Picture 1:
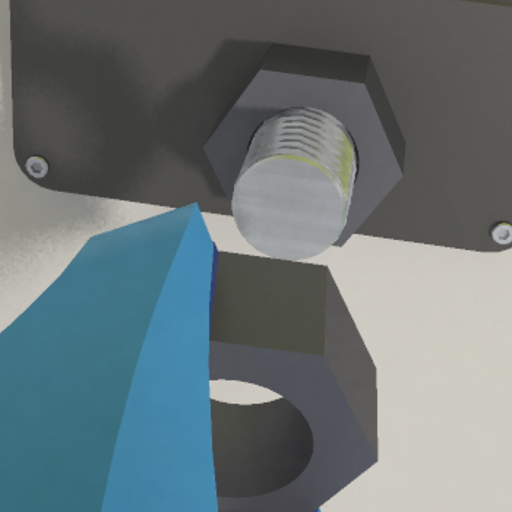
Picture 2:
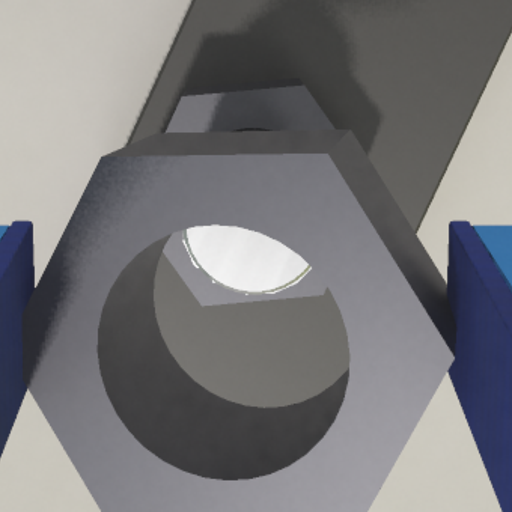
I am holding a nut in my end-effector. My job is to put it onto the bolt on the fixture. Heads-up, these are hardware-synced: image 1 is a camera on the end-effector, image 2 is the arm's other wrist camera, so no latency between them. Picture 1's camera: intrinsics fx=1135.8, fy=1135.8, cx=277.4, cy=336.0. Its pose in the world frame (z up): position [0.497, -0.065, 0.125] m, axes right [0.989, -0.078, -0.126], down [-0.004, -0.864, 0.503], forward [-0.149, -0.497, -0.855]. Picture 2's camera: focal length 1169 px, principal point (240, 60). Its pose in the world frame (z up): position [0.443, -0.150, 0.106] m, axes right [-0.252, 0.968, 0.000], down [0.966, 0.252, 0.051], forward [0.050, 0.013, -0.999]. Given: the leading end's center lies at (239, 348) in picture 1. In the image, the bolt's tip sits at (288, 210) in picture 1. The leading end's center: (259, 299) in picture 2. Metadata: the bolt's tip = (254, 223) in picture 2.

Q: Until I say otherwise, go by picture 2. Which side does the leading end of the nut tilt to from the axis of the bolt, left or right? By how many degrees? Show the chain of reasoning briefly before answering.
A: Leading end at (259, 299)
10 mm back along its center line: (238, 329)
If it were straight, that would be at (261, 329)
The difference has a component of 23.1 px left
At about 11.62 px/mm, that's 23.1 / 11.62 = 2.0 mm
Its rear end leans asin(2.0 / 10) = 12° that way, so its leading end points right
Answer: Right, 12 deg
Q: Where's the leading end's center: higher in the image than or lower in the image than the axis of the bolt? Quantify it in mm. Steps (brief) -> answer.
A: Leading end at (259, 299), bolt at (254, 223)
Gap along the axis ≈ 44.3 mm
Pushed straight on, it lands at (254, 213)
Its miss has a component of 9.9 px up in the image
Scale that way ≈ 7.49 px/mm
Offset = 9.9 / 7.49 = 1.3 mm
Answer: Higher, 1.3 mm
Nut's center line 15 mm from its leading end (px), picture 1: (230, 429)
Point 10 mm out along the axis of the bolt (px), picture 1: (280, 236)
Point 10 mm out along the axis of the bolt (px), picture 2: (255, 239)
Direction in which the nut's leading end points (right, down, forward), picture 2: [0.20, -0.05, 0.98]
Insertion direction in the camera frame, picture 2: [0.00, -0.05, 1.00]
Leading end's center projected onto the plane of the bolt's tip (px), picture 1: (281, 212)
